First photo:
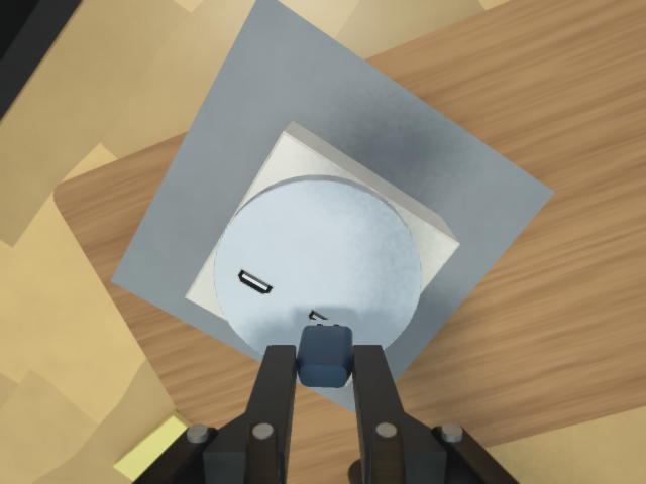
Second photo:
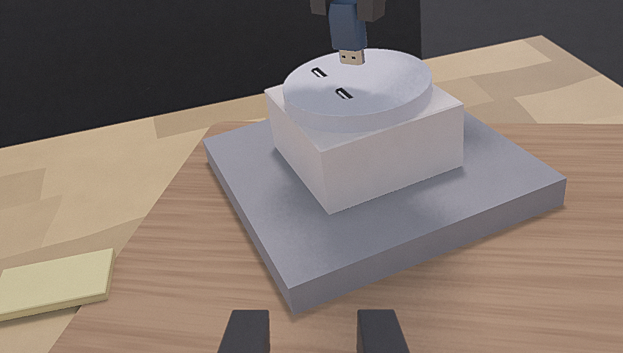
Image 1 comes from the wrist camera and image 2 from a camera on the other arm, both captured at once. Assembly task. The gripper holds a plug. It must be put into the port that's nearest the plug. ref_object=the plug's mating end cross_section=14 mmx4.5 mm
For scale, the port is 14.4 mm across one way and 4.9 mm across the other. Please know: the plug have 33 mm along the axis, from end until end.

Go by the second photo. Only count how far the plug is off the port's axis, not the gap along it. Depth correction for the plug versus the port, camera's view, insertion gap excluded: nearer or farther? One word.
nearer

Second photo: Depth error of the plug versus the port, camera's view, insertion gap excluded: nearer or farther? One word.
farther

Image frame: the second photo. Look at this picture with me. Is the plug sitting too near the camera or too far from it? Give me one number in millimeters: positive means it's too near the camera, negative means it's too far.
-5.2 mm

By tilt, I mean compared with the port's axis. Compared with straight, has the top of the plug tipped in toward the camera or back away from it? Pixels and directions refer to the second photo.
It has tipped 2.3 degrees back away from the camera.

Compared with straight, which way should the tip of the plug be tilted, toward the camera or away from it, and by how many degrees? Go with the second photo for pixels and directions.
Away from the camera, 2.3°

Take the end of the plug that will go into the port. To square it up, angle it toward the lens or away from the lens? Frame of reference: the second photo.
Away from the lens

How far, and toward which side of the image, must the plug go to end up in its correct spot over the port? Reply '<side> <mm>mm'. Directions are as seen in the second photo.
left 6.2mm

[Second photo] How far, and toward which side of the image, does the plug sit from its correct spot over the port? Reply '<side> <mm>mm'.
right 6.2mm

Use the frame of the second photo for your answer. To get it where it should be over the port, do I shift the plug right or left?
left

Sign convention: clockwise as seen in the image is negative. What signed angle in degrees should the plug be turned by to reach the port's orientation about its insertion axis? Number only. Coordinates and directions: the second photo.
-32.7

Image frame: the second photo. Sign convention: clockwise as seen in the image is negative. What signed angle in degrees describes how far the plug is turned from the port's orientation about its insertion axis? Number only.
32.7

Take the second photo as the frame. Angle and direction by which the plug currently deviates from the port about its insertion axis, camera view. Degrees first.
32.7° counterclockwise
